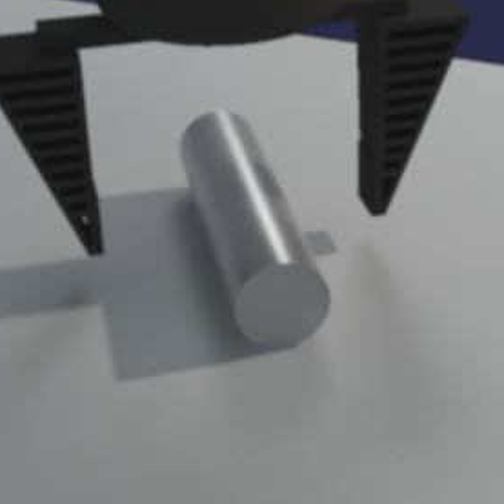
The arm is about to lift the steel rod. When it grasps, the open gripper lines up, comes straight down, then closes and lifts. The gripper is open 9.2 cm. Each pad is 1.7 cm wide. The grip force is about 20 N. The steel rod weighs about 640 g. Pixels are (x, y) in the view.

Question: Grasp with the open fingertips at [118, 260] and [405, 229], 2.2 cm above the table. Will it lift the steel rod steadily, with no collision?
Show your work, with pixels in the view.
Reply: Way in: clear.
The fingers overlap it by 0.7 cm from their tips.
They meet a corner or a slope.
That's too steep for friction to hold.
Answer: No
